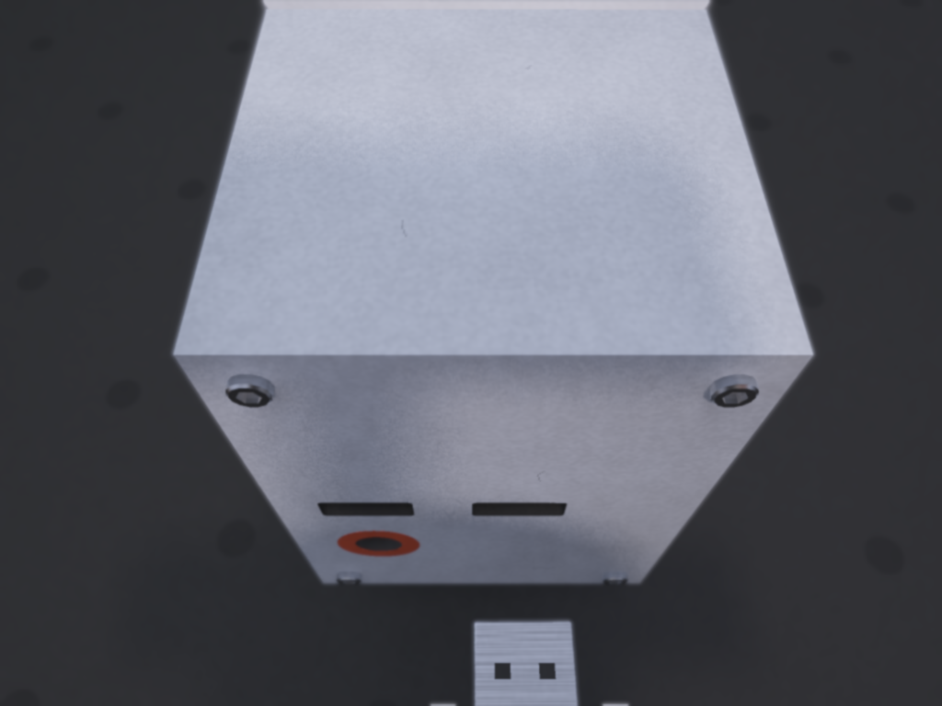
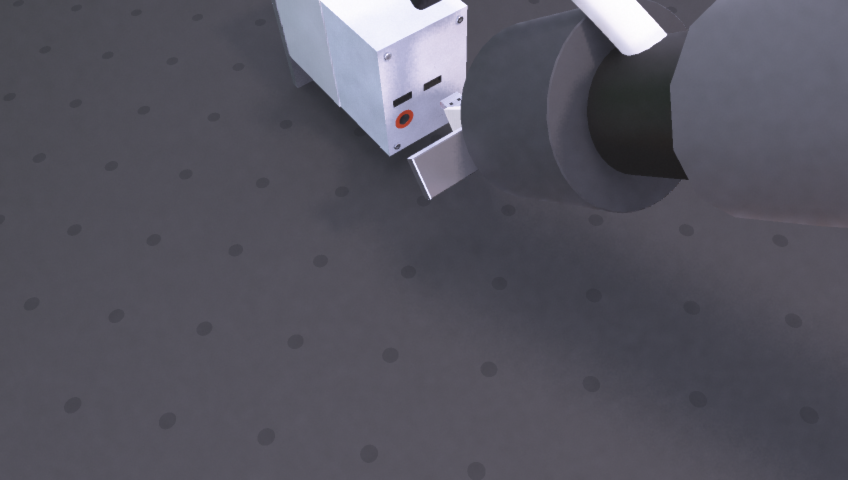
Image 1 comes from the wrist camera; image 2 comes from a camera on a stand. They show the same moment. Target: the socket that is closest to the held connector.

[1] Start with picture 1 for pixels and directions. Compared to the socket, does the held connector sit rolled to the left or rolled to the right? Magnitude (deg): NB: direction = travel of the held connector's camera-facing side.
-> 0°
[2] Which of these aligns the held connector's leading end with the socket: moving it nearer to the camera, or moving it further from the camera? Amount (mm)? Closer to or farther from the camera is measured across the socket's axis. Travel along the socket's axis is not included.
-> nearer, 1.2 mm
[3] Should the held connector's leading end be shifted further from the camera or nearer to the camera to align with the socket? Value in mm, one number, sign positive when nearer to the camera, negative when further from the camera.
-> 1.2
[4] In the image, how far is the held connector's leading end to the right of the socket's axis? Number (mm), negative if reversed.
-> -0.2
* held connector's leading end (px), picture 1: [521, 624]
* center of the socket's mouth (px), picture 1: [518, 509]
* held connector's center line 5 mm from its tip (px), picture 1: [523, 667]
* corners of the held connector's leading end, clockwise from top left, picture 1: [473, 620], [571, 620], [567, 628], [473, 628]
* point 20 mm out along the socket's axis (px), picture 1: [524, 670]
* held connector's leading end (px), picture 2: [448, 99]
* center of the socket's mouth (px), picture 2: [432, 83]
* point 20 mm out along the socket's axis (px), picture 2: [454, 102]
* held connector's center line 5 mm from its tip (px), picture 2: [454, 104]
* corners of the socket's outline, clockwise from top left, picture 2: [423, 84], [441, 74], [441, 81], [423, 91]
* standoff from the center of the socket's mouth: 14.6 mm
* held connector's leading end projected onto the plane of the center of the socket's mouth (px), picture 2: [432, 84]
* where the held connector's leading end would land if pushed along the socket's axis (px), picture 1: [517, 512]
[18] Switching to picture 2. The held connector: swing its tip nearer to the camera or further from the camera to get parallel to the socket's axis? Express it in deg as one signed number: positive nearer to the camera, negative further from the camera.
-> 0
